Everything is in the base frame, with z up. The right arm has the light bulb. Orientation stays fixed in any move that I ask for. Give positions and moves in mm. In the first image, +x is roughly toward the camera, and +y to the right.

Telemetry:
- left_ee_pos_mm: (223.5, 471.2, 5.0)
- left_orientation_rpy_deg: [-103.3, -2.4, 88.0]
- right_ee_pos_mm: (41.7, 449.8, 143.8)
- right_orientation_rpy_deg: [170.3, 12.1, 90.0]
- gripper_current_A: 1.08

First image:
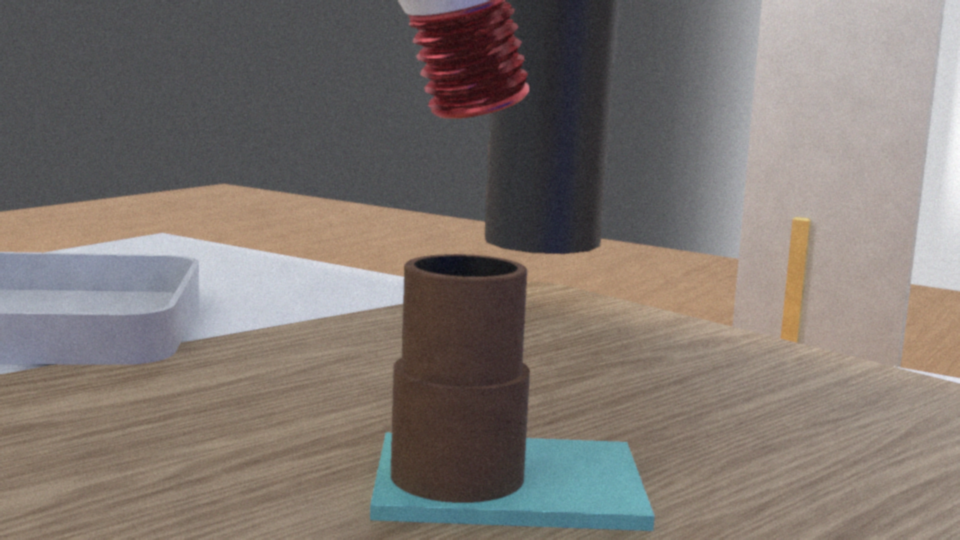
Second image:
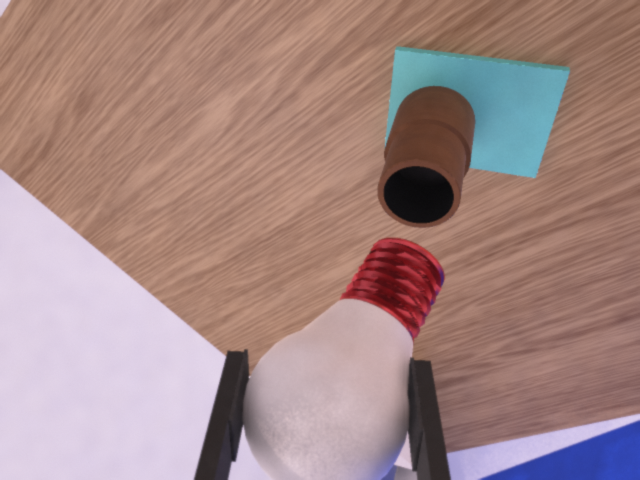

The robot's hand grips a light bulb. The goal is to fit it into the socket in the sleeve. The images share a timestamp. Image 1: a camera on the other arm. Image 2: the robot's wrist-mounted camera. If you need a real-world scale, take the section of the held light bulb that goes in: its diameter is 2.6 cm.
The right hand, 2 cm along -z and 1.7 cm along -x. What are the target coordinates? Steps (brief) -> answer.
Now at (41.7, 449.8, 143.8)
Move by (-17.0, 0.0, -20.0)
x: 41.7 - 17.0 = 24.7
y: 449.8 + 0.0 = 449.8
z: 143.8 - 20.0 = 123.8
Answer: (24.7, 449.8, 123.8)
